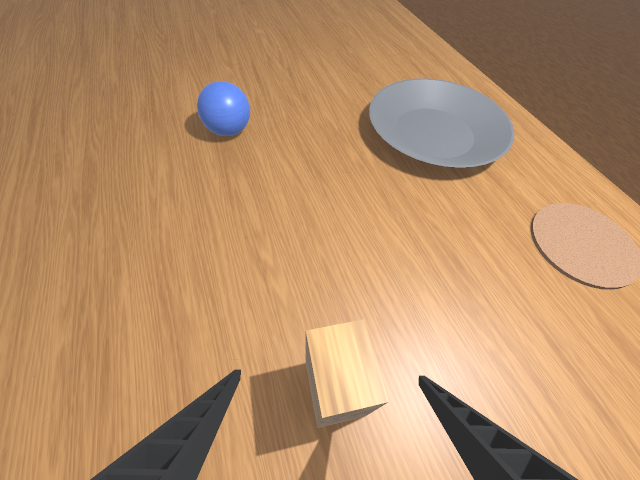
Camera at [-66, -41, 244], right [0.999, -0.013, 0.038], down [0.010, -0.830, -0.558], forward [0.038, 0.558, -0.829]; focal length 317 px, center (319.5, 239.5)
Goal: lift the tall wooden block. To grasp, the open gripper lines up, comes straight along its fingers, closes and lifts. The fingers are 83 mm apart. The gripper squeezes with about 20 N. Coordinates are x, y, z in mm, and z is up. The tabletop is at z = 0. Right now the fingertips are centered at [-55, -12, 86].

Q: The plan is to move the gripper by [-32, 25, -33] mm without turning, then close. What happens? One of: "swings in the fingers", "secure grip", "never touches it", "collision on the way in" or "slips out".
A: collision on the way in

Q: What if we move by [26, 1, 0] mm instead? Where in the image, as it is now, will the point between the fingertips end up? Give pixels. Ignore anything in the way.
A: [384, 374]

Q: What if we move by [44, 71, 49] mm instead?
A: [426, 192]

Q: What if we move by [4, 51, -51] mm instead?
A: [328, 313]

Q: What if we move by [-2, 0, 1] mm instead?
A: [326, 376]
